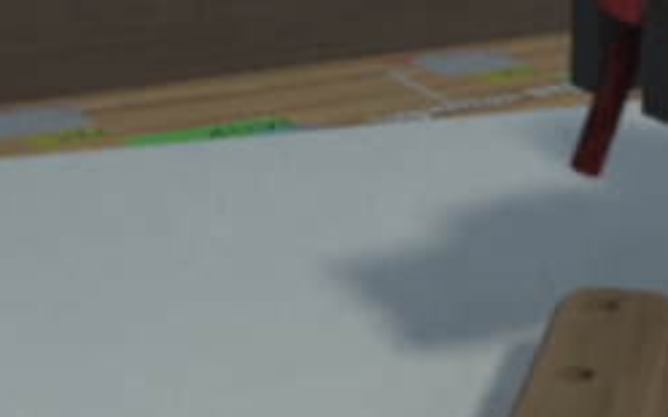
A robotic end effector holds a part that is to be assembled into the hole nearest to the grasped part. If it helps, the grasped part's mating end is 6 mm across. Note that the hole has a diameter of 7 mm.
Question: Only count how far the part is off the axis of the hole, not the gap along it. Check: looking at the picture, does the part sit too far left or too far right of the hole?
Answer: Too far right
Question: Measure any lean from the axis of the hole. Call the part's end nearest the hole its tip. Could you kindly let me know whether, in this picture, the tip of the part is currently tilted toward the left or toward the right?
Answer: The tip is tilted toward the left.
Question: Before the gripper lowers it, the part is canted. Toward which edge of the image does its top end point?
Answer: Right
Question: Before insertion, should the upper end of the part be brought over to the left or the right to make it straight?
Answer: left
